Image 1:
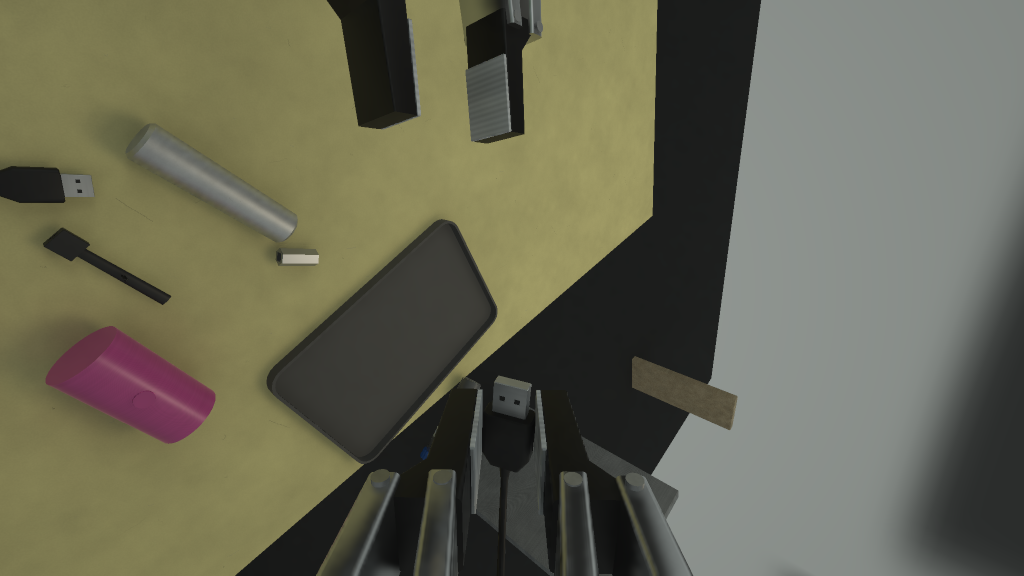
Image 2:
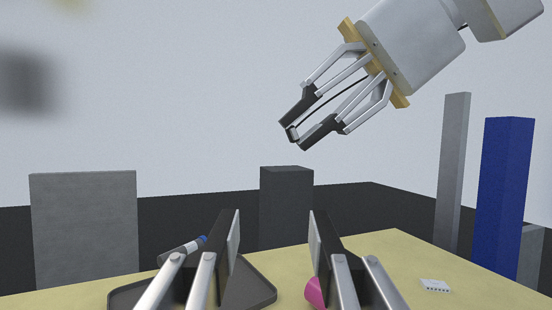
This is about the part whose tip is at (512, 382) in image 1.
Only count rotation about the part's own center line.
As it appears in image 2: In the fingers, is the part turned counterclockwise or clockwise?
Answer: clockwise
